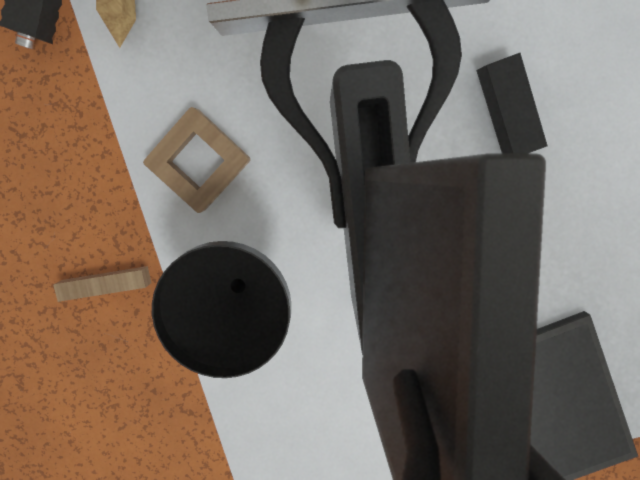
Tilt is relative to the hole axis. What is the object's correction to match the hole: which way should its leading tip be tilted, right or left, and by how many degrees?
Right, 2 degrees

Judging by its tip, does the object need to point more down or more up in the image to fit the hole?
up

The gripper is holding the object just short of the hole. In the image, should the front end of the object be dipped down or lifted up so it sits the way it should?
up

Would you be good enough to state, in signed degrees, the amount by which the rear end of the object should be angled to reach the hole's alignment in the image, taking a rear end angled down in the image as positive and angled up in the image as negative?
+3°

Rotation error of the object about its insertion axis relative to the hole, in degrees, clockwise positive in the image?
+7

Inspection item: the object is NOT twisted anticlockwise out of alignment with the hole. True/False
True

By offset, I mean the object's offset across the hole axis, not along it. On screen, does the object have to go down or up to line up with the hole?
Up

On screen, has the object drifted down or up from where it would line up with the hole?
Down

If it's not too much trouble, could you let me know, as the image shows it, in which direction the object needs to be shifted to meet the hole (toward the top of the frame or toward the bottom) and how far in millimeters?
Toward the top of the frame, 20 mm

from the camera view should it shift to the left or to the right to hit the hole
to the right
